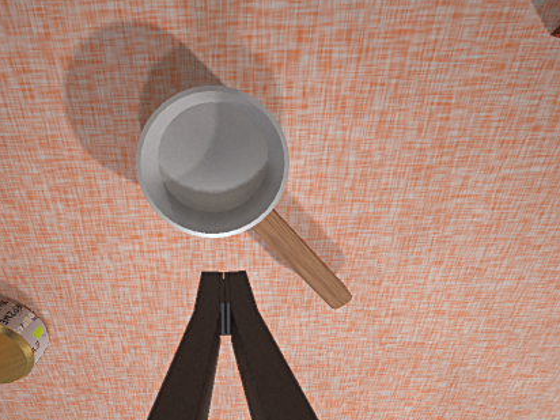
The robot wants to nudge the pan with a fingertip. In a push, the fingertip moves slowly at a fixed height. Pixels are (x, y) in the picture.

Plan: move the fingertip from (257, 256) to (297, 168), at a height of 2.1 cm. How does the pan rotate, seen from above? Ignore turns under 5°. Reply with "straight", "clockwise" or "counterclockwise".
counterclockwise
